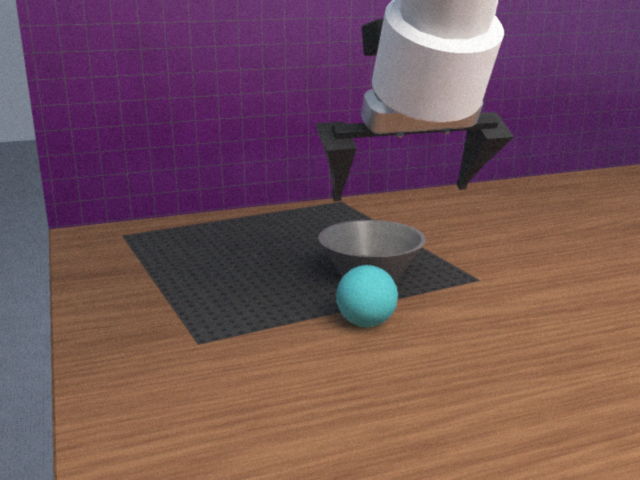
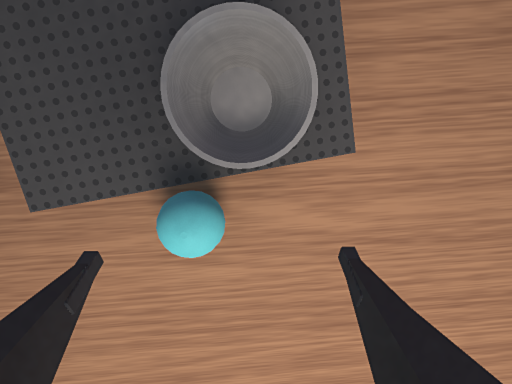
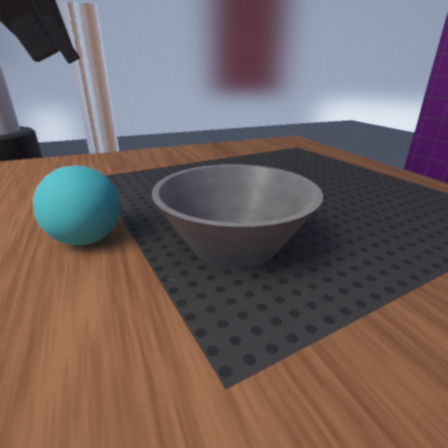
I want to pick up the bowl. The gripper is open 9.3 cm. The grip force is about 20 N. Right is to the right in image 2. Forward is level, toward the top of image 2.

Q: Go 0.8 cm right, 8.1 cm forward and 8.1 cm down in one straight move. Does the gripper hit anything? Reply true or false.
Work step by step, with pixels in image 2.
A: Path of the gripper's tip: (222, 253) to (243, 84)
Height above the table: 9.8 cm to 1.7 cm
After 10.7 cm, a finger hits the bowl at (162, 101).
Answer: true
